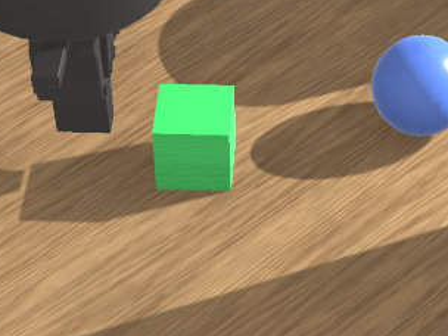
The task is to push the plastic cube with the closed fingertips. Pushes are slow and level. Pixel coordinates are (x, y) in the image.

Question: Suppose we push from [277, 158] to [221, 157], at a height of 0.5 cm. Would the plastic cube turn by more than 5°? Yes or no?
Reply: No
